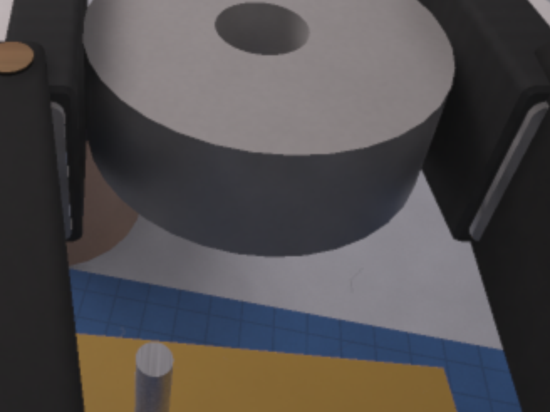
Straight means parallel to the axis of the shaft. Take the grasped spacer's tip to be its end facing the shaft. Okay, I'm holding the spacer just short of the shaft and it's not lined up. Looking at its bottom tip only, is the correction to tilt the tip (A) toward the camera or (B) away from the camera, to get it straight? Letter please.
A
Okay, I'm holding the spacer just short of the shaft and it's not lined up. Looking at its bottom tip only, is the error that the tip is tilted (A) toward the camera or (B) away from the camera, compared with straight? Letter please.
B
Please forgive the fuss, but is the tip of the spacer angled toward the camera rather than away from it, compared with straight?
No
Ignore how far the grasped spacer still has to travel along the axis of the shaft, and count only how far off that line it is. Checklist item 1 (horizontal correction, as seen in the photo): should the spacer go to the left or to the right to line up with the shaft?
Left
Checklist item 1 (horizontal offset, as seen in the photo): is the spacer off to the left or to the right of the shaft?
Right
